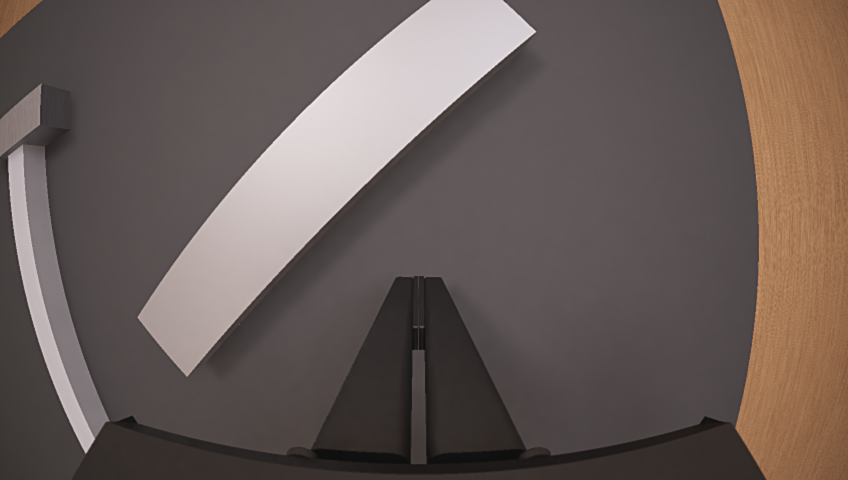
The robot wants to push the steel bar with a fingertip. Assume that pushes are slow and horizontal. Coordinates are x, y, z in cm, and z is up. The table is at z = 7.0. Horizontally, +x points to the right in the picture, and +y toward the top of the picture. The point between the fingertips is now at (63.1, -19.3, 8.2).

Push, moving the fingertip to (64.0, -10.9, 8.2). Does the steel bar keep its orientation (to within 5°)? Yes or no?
No

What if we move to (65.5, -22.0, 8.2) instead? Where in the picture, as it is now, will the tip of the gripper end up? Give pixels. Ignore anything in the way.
(489, 361)

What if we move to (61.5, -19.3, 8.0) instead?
(370, 285)

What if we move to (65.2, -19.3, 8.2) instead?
(482, 286)
